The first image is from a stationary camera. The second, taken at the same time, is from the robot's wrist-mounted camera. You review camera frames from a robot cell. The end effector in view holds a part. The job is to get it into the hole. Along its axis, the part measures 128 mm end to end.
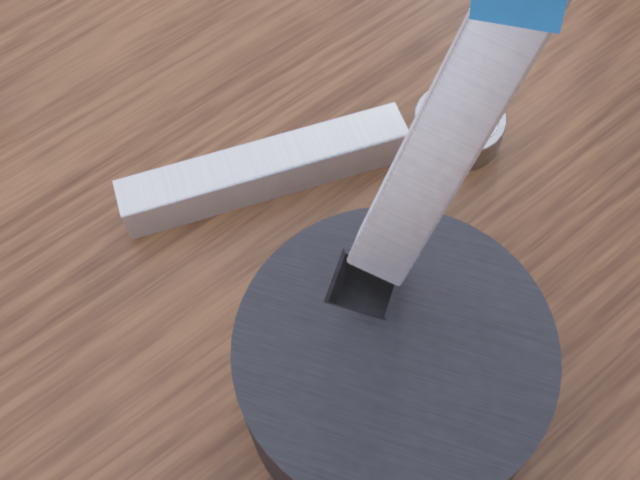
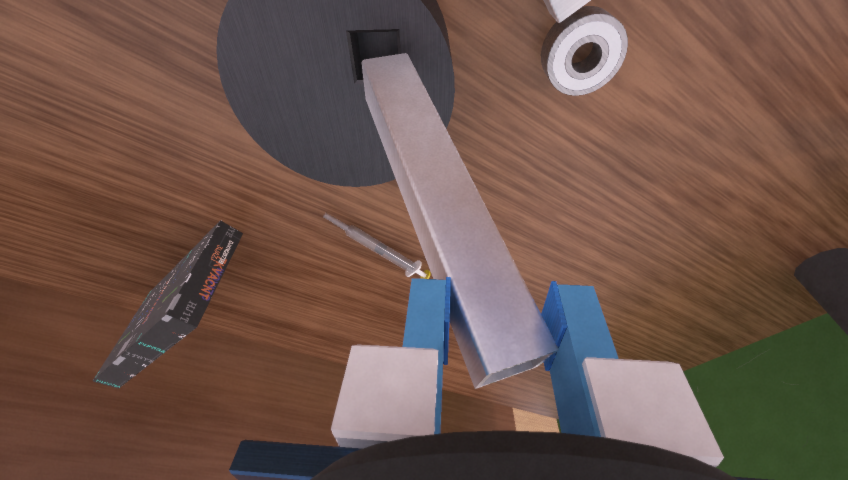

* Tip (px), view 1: [380, 255]
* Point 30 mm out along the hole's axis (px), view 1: [366, 241]
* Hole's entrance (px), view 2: [375, 57]
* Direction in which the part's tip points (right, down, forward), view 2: [-0.31, -0.82, 0.48]

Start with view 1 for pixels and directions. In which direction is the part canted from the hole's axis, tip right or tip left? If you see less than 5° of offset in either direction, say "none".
Left

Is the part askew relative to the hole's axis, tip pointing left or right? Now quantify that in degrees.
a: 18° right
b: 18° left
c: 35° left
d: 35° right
b

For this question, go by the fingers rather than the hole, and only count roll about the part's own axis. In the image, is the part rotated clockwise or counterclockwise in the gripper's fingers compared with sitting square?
clockwise

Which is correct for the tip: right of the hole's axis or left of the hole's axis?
Right

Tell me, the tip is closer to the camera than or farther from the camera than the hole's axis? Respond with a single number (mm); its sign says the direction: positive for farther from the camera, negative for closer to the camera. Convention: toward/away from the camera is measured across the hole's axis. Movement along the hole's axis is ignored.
+4.3

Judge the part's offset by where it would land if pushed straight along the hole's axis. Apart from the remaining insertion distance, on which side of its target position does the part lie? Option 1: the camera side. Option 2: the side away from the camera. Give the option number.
2
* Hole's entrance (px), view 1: [364, 283]
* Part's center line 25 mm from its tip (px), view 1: [407, 204]
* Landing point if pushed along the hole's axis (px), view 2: [388, 66]
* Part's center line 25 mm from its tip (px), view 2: [402, 115]
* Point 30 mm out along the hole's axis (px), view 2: [368, 85]

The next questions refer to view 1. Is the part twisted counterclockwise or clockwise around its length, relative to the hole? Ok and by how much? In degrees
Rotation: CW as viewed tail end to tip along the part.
2° clockwise
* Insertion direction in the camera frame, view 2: [0.00, -0.71, 0.70]
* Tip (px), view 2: [386, 78]

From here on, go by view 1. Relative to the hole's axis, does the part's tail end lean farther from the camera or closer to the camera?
Farther

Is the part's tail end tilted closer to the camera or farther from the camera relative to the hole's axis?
Farther
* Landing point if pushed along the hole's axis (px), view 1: [378, 273]

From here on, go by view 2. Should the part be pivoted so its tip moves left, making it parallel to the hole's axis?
No

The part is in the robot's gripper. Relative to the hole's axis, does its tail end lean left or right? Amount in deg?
21° right
